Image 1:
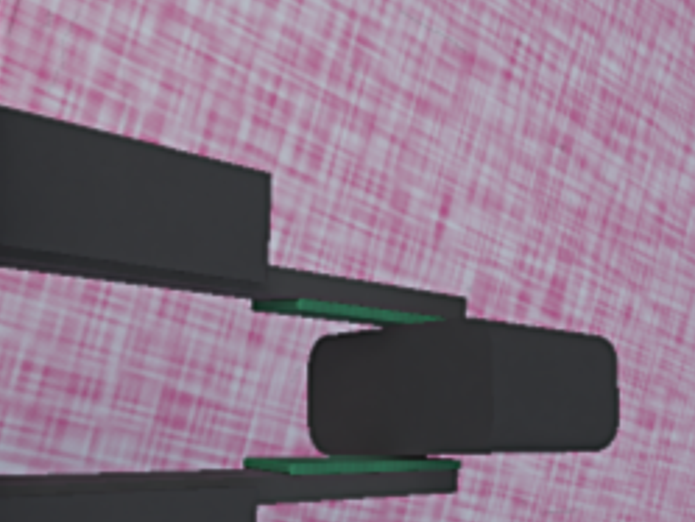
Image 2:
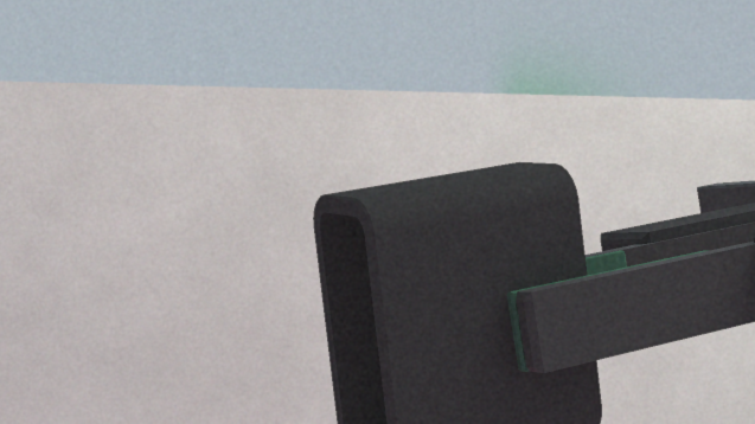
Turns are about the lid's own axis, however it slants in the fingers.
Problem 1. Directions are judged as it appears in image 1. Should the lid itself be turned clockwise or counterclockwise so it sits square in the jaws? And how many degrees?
Clockwise, 5°
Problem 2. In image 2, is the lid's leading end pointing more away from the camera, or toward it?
Toward
